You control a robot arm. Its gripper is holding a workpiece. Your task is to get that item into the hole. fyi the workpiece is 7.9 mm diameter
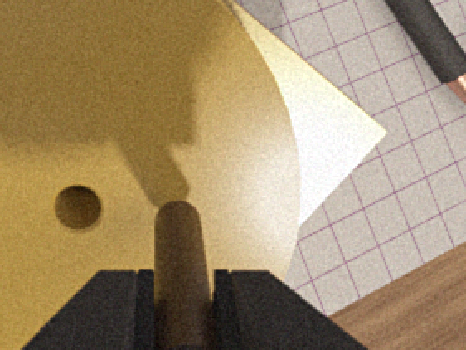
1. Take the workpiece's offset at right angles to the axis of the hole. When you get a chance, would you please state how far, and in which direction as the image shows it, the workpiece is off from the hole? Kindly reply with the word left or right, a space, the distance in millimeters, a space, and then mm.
right 18 mm
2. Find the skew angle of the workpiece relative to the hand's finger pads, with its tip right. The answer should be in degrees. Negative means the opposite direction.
0
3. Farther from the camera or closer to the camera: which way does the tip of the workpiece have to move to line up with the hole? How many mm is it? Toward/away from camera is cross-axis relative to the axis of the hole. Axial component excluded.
farther, 3 mm
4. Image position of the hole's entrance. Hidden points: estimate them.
(77, 208)
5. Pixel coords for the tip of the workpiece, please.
(177, 220)
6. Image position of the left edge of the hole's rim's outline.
(53, 206)
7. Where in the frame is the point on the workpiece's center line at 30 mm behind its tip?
(183, 313)
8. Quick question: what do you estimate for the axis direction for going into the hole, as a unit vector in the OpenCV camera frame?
[0.00, -0.19, 0.98]
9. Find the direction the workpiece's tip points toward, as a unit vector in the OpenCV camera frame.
[0.00, -0.19, 0.98]
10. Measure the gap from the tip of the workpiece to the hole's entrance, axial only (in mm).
7 mm
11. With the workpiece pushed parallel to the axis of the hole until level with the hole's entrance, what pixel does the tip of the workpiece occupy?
(176, 205)
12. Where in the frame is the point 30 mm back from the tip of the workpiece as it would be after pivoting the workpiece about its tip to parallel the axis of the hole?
(183, 313)
